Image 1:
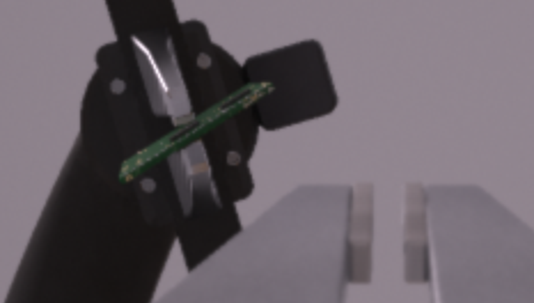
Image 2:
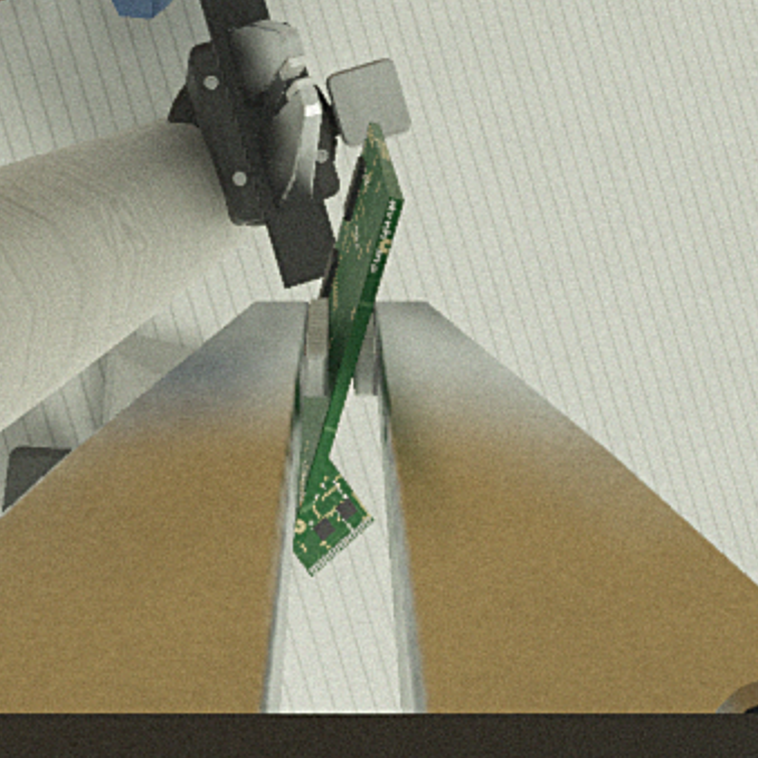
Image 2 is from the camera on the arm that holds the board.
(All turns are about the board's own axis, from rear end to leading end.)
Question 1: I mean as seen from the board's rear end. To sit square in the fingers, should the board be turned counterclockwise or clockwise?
Counterclockwise

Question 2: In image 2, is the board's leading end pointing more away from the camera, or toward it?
Away

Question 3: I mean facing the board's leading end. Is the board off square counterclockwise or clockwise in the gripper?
Counterclockwise

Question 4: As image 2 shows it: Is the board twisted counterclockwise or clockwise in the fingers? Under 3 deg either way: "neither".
Clockwise

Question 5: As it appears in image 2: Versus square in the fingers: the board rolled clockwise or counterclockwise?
Clockwise
